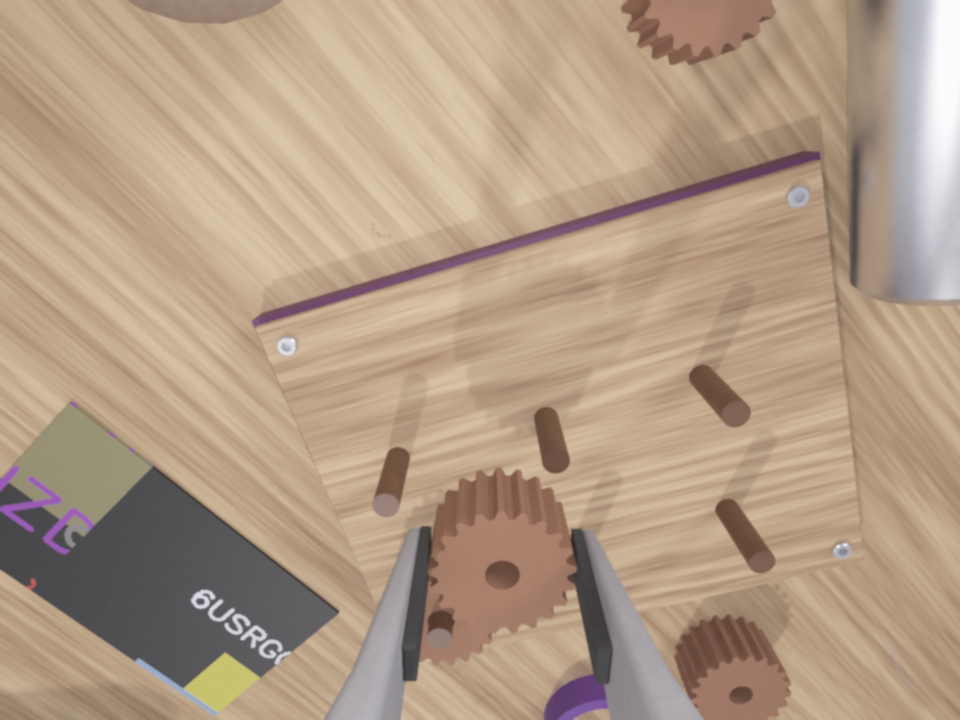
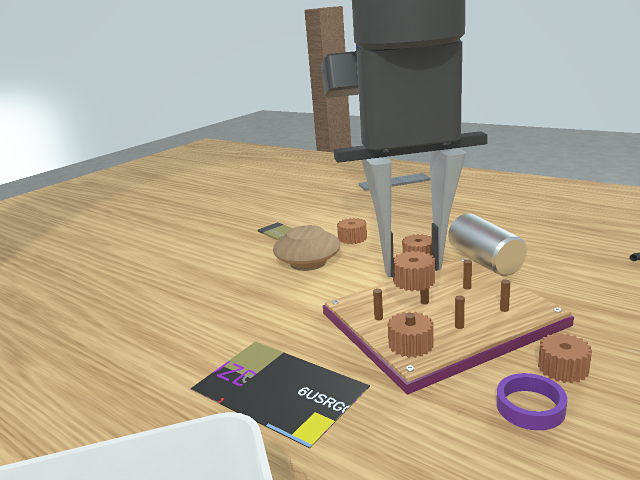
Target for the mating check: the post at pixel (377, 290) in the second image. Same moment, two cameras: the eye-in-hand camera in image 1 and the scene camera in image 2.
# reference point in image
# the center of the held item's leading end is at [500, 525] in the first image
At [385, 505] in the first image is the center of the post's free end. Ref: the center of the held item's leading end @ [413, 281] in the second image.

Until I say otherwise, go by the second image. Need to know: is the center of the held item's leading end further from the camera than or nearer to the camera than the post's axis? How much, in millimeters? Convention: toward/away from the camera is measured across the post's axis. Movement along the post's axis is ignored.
further, 4.2 mm
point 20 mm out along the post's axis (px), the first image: [368, 571]
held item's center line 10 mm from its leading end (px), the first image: [501, 558]
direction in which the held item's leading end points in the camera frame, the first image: [0.00, -0.34, 0.94]
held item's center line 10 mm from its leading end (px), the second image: [413, 266]
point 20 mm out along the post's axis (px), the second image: [376, 261]
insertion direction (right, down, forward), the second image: [0.08, 0.92, 0.39]
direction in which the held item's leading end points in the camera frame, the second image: [0.08, 0.92, 0.39]
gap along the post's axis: 3.7 mm
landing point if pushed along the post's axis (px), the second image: [414, 286]
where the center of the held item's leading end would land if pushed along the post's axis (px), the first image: [499, 514]
